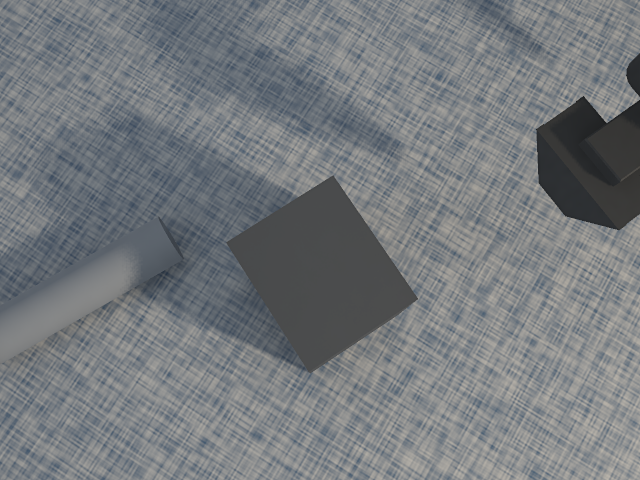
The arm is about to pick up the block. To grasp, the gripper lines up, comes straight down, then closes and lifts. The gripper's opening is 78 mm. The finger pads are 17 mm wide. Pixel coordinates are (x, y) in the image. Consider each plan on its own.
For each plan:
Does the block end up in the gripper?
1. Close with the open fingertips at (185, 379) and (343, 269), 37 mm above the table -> No
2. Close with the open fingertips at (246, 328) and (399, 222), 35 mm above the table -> Yes
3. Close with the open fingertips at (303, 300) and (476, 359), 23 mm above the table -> No
